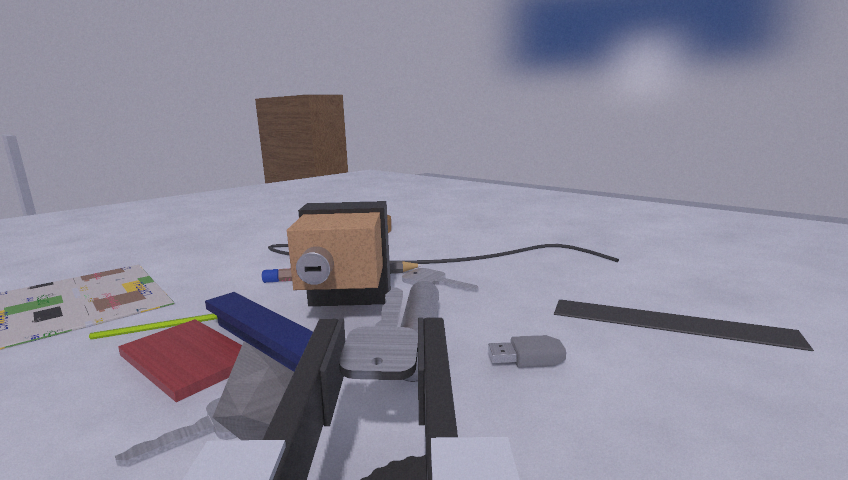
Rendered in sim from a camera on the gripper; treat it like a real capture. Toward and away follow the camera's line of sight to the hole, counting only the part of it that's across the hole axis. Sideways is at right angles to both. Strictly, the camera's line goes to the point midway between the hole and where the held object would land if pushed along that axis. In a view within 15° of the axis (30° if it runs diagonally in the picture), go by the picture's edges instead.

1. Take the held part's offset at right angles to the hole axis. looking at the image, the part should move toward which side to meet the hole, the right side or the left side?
the left side

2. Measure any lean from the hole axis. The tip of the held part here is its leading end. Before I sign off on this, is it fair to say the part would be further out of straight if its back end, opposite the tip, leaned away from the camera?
Yes

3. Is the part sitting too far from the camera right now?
No
